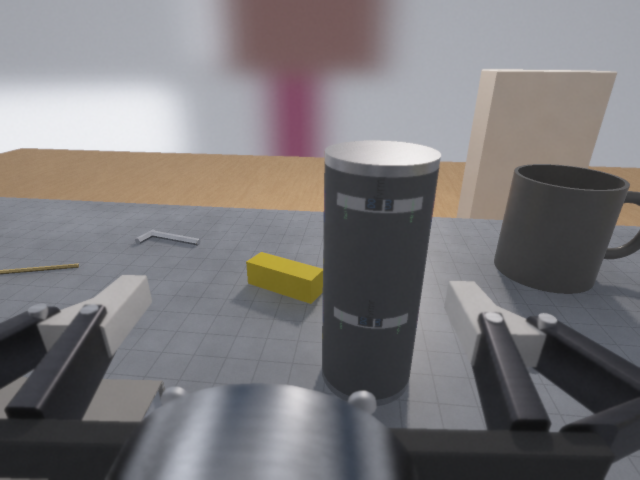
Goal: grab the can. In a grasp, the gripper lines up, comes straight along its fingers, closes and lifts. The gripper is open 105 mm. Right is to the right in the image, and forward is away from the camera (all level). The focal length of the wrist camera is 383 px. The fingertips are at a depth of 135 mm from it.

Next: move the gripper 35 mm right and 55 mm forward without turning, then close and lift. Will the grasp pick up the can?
Yes.
